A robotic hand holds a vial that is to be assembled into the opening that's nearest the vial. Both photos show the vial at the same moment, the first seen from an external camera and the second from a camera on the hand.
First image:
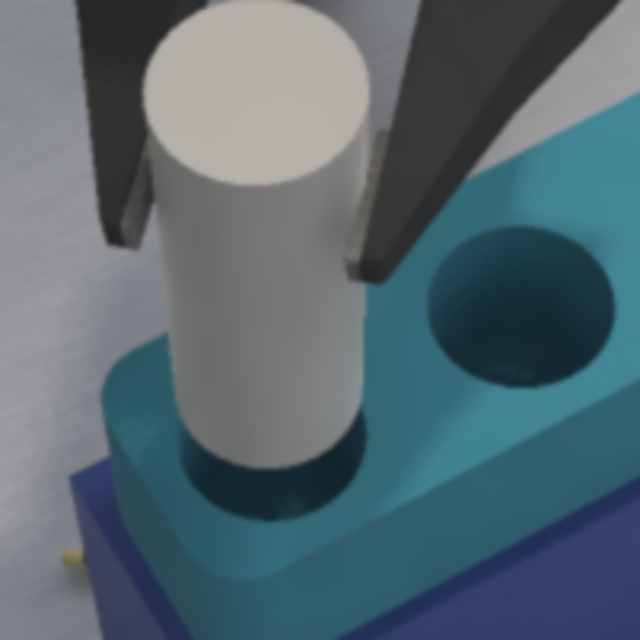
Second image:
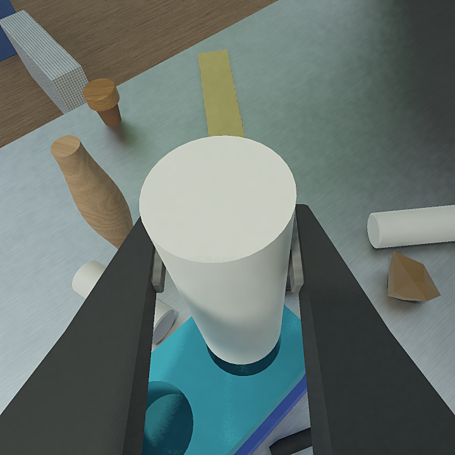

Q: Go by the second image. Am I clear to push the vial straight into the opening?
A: Yes. It's lined up and straight, so push it straight in.
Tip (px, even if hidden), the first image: (268, 387)
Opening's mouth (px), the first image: (271, 435)
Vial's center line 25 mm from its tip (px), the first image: (264, 303)
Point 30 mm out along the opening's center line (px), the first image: (265, 339)
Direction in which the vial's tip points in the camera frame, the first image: [0.05, 0.43, 0.90]
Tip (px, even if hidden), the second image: (241, 324)
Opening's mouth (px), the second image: (243, 335)
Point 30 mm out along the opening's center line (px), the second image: (239, 310)
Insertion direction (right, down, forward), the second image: [0.08, 0.52, 0.85]
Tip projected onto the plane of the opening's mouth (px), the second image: (243, 335)
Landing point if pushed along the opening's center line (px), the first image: (271, 436)
